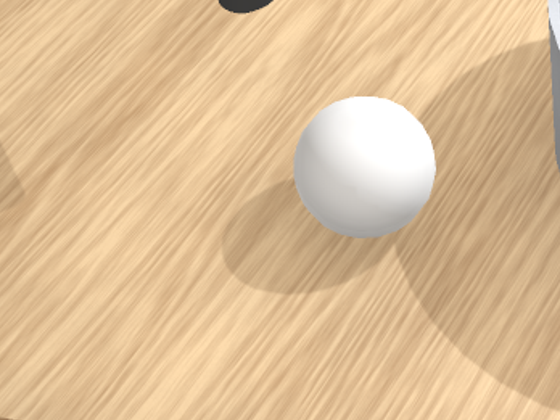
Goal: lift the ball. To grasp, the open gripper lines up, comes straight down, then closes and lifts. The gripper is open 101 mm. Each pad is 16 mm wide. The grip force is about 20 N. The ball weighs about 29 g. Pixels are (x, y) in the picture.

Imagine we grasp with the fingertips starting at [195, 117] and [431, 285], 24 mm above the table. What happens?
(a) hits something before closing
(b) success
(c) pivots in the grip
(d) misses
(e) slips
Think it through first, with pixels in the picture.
Way in: clear.
The fingers overlap it by 16 mm from their tips.
They meet a corner or a slope.
That's too steep for friction to hold.
Answer: e
